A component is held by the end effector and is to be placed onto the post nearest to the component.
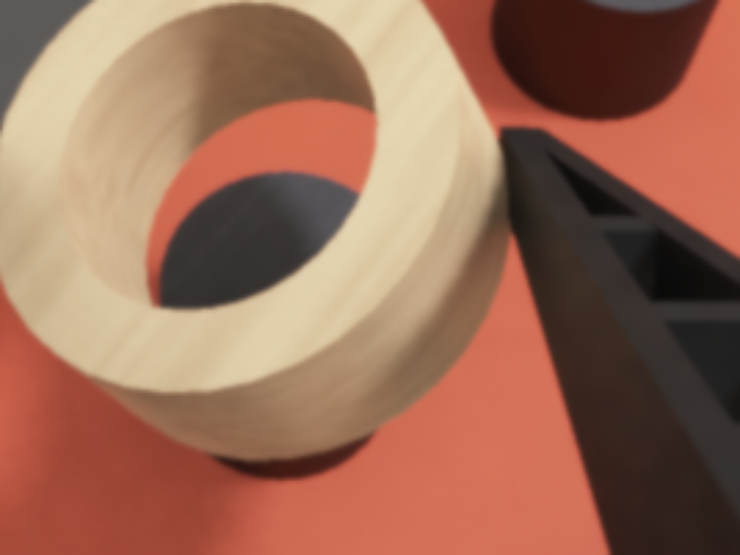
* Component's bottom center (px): (287, 238)
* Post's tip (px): (285, 283)
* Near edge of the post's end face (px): (280, 405)
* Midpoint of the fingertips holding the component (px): (251, 152)
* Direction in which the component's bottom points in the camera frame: [0.36, 0.43, 0.83]
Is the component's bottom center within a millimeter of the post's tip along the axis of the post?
No
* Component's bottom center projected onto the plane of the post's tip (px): (283, 325)
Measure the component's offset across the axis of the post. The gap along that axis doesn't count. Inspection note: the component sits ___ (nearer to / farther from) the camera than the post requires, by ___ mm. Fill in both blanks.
Nearer to, 4.2 mm
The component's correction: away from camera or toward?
Away from the camera.
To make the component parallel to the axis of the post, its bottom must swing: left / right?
Left
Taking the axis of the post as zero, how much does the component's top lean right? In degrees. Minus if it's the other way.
-20.9
